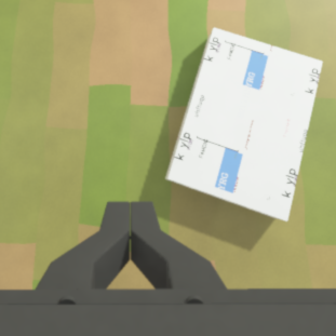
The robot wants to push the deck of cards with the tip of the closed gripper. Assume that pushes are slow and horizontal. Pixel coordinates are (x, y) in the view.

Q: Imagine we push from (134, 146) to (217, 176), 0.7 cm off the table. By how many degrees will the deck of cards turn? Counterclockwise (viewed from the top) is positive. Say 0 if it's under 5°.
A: 33
